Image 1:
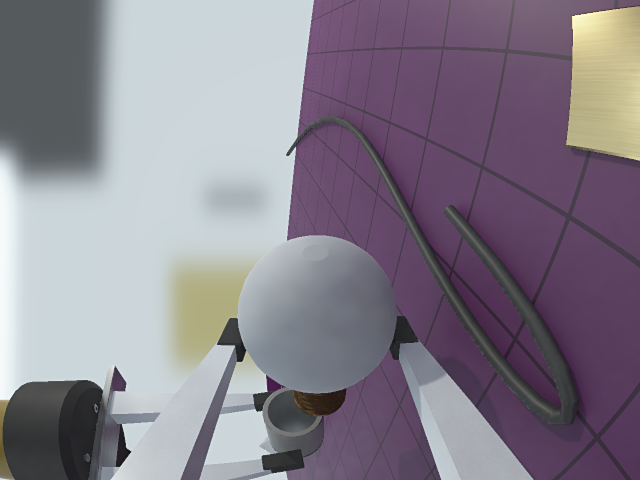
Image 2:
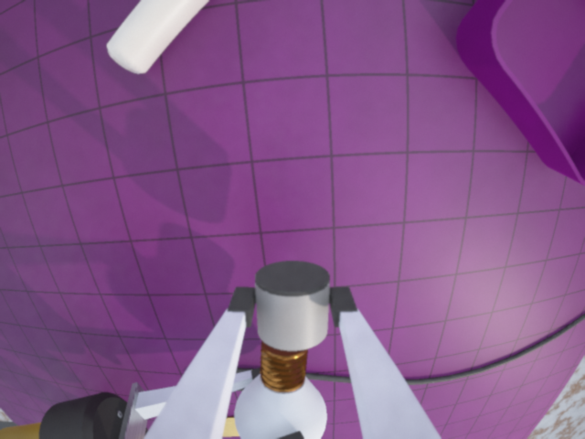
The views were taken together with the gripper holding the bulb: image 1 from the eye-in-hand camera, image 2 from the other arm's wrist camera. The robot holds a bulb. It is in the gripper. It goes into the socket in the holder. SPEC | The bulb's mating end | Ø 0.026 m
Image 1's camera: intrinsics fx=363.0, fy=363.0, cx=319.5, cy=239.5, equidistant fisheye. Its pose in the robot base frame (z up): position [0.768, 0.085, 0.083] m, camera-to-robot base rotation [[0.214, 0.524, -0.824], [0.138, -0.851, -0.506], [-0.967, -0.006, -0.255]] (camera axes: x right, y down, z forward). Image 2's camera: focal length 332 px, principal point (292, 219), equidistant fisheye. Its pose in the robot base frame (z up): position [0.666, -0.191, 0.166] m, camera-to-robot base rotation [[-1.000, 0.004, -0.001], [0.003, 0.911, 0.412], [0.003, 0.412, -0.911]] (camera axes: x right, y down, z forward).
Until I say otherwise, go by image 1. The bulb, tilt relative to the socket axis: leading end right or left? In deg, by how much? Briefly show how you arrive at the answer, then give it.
Leading end at (319, 394)
50 mm back along its center line: (317, 330)
If it were straight, that would be at (318, 324)
The difference has a component of 1.1 px left
At about 2.59 px/mm, that's 1.1 / 2.59 = 0.4 mm
Its rear end leans asin(0.4 / 50) = 0° that way
Final answer: 0 degrees

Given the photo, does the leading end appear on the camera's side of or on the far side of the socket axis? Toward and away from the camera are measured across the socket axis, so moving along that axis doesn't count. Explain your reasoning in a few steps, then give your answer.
Image 1: leading end at (319, 394), socket at (292, 410)
Image 2: leading end at (284, 342), socket at (292, 330)
Let g be the gap along the axis, d the offset away from image 1's camera, and s the offset to the right in image 1
s ≈ 14.2 mm
In image 1 it looks 6.1 mm out along the axis: 0.51 g + 0.86 d - 0.06 s = 6.1
In image 2 it looks 6.8 mm out along the axis: 0.82 g - 0.07 d - 0.56 s = 6.8
Solving: g = 17.8 mm, d = -2.5 mm
Final answer: camera's side

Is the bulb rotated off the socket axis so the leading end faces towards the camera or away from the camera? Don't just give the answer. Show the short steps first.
Leading end at (319, 394)
50 mm back along its center line: (317, 330)
If it were straight, that would be at (318, 324)
The difference has a component of 5.7 px towards the camera
At about 1.87 px/mm, that's 5.7 / 1.87 = 3.0 mm
Its rear end leans asin(3.0 / 50) = 3° that way, so its leading end points away from the camera
Final answer: away

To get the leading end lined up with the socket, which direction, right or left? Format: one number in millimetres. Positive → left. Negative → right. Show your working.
Leading end at (319, 394), socket at (292, 410)
Gap along the axis ≈ 17.7 mm
Pushed straight in, it lands at (320, 412)
Its miss has a component of 27.0 px right
Scale that way ≈ 1.91 px/mm
Offset = 27.0 / 1.91 = 14.1 mm
Final answer: 14.1
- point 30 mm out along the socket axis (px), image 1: (288, 378)
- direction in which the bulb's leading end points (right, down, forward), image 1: [0.01, 0.81, 0.59]
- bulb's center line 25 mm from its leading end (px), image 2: (282, 377)
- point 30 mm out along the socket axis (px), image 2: (292, 376)
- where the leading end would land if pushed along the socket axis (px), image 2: (284, 314)

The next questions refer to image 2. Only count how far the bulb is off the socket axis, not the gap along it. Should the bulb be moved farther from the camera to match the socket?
No

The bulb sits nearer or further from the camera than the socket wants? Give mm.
Further, 13.8 mm.
